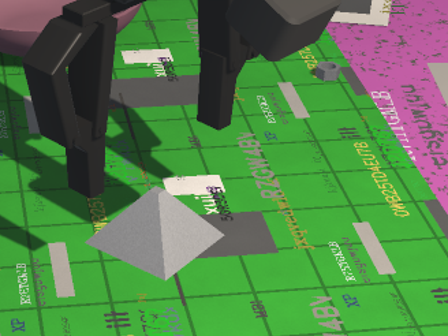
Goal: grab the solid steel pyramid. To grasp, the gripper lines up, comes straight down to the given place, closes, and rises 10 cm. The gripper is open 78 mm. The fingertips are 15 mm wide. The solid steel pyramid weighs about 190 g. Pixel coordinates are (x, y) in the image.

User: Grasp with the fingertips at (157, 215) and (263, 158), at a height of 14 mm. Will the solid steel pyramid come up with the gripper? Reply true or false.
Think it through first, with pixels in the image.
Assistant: Way in: a finger hits the solid steel pyramid at (149, 190).
Answer: false
